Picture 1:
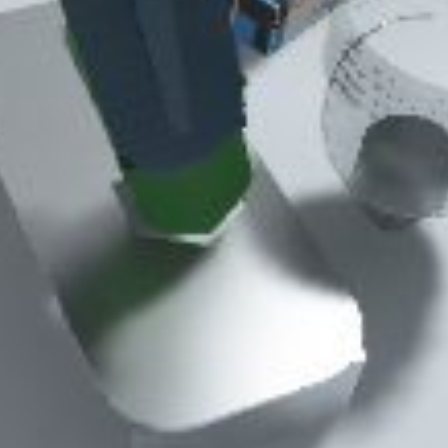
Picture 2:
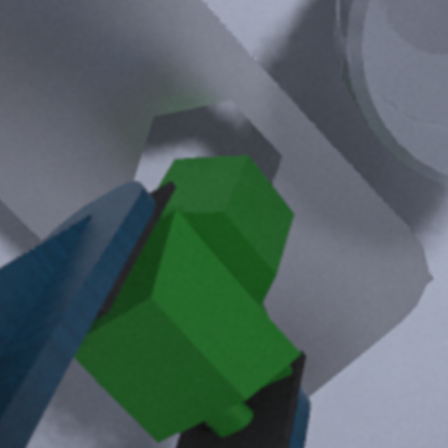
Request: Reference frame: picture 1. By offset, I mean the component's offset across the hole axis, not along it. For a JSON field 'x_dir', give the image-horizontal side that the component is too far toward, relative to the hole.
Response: right

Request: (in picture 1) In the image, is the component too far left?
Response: No

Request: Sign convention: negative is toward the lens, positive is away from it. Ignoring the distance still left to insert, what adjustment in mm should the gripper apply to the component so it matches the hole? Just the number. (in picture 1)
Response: 4.5

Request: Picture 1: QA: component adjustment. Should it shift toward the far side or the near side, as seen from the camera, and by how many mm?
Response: Far side, 4.5 mm

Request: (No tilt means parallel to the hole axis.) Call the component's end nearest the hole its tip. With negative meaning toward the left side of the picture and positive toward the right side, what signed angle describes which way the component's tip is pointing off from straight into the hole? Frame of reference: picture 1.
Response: +16°

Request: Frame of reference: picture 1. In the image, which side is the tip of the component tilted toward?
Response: Right

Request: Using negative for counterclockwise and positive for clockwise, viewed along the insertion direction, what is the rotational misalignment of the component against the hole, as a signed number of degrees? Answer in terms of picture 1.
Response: +4°

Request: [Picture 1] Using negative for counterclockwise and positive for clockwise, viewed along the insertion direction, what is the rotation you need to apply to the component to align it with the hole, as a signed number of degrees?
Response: -4°

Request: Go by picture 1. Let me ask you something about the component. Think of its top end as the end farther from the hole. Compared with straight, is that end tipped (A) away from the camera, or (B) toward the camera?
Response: B

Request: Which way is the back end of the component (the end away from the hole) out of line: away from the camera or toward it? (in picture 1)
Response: Toward it
